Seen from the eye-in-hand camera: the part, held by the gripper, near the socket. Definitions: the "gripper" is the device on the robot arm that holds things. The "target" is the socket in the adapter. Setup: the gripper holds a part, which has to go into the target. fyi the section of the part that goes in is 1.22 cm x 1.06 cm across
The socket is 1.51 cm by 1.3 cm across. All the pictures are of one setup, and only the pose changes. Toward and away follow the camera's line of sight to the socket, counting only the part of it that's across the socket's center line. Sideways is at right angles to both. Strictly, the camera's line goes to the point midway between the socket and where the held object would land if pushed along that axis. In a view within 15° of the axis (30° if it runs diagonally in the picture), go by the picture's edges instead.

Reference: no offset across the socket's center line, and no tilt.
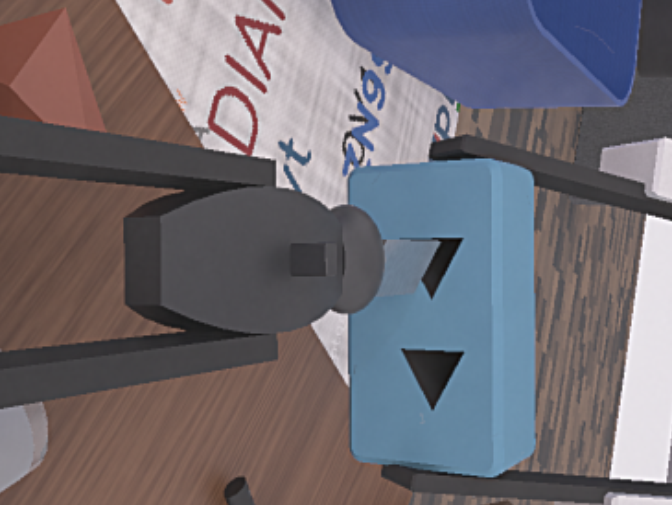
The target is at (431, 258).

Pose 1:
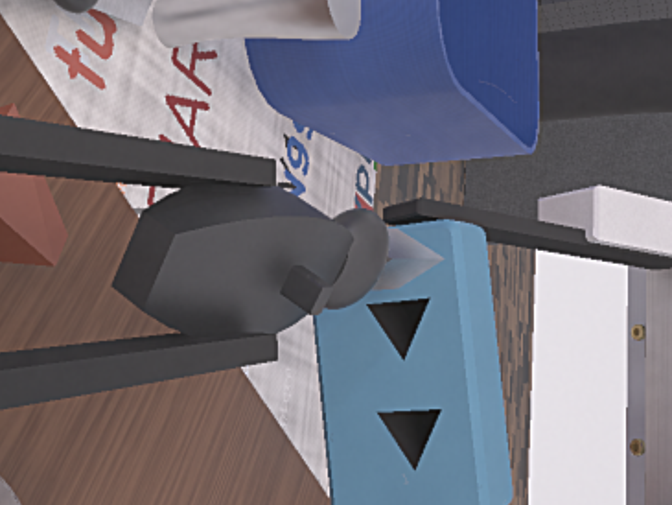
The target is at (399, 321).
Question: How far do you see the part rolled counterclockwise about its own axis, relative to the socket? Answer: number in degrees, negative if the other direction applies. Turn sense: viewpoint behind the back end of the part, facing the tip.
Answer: -36

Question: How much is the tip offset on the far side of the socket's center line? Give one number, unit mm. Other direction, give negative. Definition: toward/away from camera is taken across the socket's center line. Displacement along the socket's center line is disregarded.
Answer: -7.6

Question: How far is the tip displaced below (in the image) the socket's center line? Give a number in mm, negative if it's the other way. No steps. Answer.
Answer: -12.8

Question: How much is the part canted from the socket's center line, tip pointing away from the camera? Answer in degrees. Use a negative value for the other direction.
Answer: -7

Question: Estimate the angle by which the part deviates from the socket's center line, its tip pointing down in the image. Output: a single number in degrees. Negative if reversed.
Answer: 0
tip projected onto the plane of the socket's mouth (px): (429, 259)
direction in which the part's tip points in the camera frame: [0.49, -0.01, 0.87]
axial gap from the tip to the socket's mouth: 9.3 mm

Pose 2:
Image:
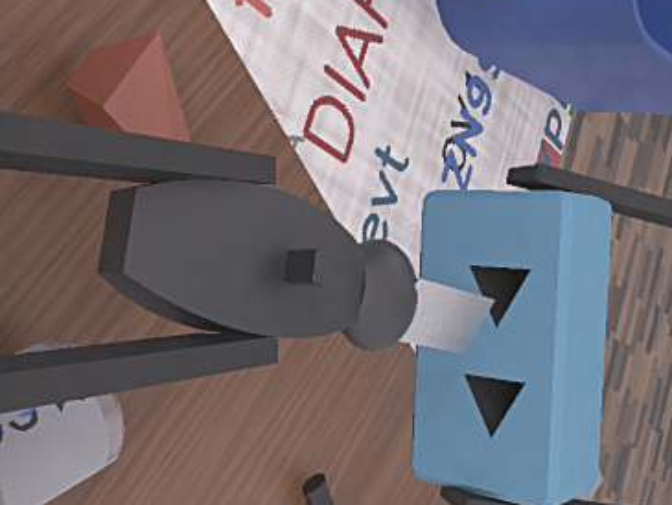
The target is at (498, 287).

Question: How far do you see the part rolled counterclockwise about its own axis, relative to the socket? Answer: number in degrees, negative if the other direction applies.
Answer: 3

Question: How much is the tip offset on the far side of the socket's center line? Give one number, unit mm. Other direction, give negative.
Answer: -2.9

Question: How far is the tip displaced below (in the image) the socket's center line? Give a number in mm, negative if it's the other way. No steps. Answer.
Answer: 5.6

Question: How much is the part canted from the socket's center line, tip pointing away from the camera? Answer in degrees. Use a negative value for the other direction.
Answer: -4

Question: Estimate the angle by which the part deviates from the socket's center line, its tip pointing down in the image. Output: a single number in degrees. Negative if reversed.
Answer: 11
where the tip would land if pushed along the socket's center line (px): (512, 313)
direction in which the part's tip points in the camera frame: [0.67, 0.19, 0.72]
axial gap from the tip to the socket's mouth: 17.9 mm

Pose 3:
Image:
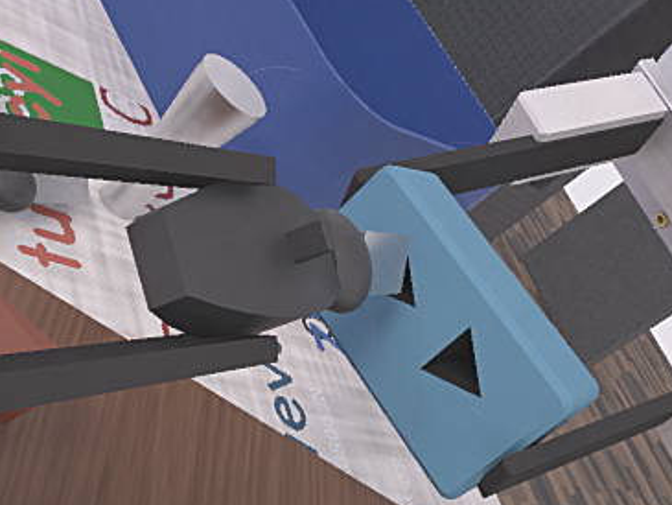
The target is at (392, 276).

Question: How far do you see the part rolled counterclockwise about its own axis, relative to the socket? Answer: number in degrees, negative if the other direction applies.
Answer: -21

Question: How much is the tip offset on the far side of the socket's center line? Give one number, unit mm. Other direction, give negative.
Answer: -3.9

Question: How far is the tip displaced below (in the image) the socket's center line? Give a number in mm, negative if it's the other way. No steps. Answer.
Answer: -3.3

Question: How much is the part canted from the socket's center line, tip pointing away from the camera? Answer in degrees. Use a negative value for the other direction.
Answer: 5

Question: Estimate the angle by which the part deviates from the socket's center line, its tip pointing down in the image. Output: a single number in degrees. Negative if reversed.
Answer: 0
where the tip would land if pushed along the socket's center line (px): (408, 260)
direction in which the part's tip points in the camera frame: [0.40, -0.01, 0.92]
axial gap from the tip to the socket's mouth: 8.2 mm

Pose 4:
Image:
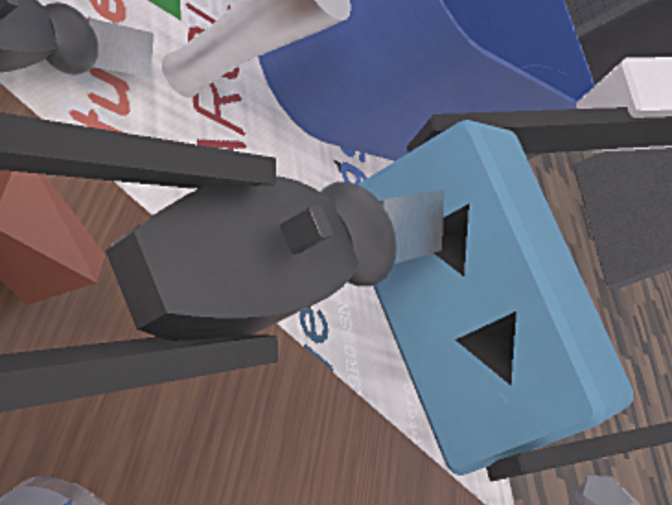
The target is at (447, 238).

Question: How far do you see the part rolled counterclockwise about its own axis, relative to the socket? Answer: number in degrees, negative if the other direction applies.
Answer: -2

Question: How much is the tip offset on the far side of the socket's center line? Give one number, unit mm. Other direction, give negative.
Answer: 1.9

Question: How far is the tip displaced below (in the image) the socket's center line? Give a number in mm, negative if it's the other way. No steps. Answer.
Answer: -4.1

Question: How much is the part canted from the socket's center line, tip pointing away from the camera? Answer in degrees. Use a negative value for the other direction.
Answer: -1

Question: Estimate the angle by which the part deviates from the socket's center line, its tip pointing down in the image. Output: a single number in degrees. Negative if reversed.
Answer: -7
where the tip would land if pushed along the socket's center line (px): (439, 218)
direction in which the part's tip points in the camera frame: [0.54, -0.15, 0.83]
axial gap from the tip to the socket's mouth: 5.0 mm

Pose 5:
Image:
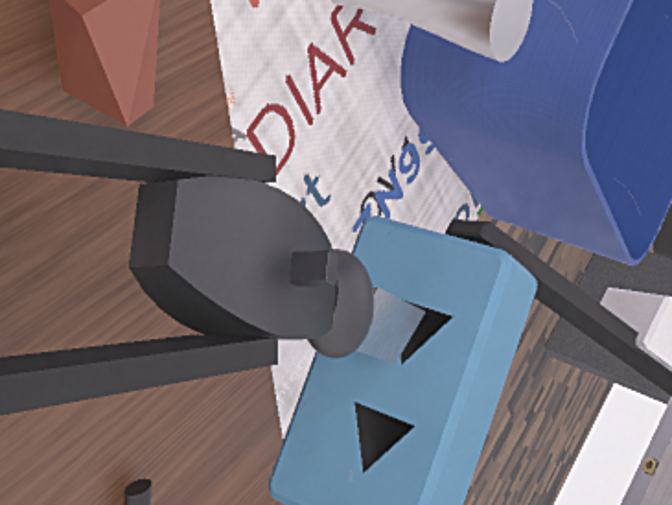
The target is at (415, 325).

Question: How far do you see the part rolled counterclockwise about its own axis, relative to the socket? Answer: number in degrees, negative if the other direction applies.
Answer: 18

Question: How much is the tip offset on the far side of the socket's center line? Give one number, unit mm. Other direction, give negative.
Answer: 0.5

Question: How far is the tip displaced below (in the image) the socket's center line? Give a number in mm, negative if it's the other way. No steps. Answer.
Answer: 2.3

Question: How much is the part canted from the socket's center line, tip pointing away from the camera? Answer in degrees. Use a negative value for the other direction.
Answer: 0

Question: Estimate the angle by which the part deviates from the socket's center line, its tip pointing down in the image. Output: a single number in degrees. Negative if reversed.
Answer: 0
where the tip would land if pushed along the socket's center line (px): (409, 334)
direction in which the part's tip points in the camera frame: [0.43, 0.23, 0.87]
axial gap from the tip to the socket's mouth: 6.1 mm

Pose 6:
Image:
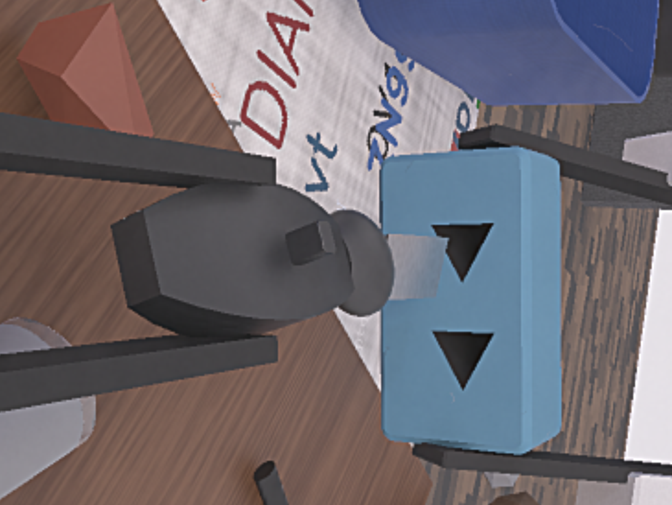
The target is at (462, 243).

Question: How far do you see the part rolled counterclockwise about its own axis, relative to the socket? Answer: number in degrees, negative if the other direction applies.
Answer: 17

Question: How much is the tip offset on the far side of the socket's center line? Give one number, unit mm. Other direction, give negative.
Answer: -0.5

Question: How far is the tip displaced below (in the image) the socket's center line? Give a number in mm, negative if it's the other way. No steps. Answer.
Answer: 4.3

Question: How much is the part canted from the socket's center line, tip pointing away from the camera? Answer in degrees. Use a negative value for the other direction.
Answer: -2

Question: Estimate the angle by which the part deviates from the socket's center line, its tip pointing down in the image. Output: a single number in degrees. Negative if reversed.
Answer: 1
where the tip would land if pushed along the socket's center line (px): (463, 263)
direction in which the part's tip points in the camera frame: [0.53, 0.00, 0.85]
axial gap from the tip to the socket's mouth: 17.9 mm

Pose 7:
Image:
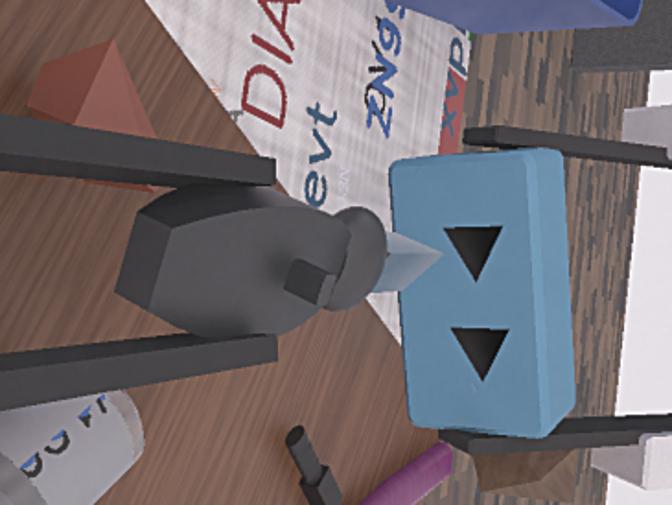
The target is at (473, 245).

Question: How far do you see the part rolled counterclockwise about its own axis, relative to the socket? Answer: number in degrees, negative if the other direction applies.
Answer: -22

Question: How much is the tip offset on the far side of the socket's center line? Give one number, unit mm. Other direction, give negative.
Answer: 1.3

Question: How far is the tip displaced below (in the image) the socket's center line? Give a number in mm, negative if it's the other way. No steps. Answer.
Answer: -1.6

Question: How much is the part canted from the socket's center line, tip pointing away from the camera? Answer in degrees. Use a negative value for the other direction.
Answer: 3

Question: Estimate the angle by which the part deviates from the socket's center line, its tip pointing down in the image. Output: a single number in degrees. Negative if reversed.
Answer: 8
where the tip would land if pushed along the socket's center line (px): (466, 240)
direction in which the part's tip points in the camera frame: [0.49, -0.01, 0.87]
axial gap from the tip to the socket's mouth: 26.7 mm
